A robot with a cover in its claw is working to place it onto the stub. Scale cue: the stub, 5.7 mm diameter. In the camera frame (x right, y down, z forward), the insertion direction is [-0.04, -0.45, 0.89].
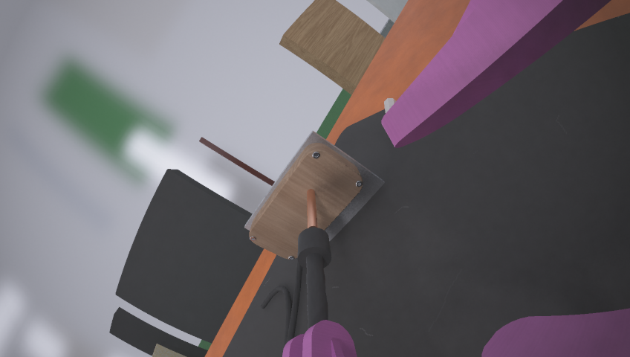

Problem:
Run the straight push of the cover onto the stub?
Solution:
Yes. It's lined up and straight, so slide it straight on.
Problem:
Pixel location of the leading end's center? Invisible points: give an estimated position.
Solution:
[313, 239]
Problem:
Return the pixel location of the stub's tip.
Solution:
[312, 229]
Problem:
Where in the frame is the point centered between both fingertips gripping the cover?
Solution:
[317, 331]
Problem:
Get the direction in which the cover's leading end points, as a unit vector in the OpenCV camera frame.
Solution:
[-0.04, -0.45, 0.89]
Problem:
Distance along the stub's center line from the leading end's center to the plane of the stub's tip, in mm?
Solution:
7.8 mm
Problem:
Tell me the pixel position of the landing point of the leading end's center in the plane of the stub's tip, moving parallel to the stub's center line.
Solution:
[312, 229]
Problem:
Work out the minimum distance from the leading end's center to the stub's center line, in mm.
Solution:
0.1 mm
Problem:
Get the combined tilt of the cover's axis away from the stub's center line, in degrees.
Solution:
0°
